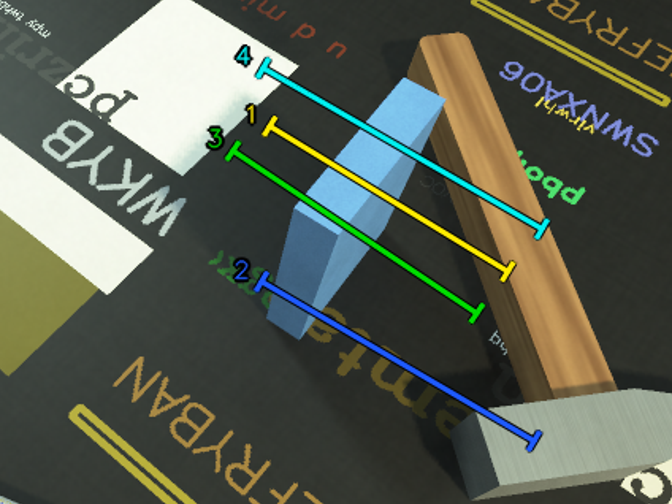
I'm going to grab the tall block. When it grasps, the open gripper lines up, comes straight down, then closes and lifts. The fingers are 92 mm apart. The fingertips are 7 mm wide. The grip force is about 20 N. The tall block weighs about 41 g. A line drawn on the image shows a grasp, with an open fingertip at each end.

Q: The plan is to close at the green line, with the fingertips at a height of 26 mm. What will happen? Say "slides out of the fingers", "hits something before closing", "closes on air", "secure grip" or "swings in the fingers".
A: secure grip
